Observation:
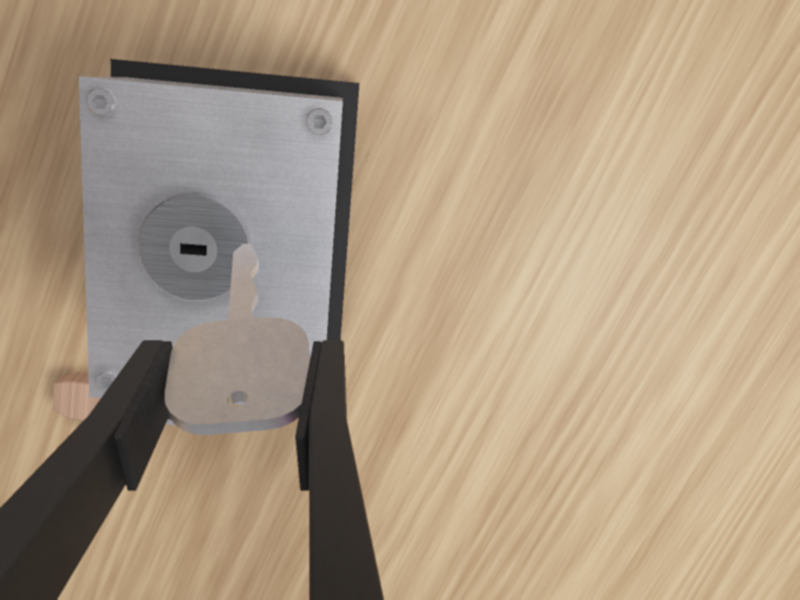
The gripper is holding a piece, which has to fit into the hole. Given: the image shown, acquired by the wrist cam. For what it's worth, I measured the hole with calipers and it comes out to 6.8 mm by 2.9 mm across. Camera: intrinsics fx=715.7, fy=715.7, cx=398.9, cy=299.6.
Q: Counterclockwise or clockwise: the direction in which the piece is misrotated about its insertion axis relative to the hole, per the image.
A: counterclockwise

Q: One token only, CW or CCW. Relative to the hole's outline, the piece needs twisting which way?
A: CW

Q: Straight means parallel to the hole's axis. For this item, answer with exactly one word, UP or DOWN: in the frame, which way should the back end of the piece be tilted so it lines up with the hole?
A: UP

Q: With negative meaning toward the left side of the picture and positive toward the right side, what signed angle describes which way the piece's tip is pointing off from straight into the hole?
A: -3°

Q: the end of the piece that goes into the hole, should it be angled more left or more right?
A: right

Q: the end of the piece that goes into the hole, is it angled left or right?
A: left

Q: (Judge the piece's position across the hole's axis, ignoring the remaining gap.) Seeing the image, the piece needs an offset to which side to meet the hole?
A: The left

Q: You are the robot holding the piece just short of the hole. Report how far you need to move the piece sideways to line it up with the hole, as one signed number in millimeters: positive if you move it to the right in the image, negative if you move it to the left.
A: -15.4 mm

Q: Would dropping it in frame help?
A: Yes

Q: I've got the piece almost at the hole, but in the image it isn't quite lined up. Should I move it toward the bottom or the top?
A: bottom

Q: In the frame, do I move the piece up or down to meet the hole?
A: down
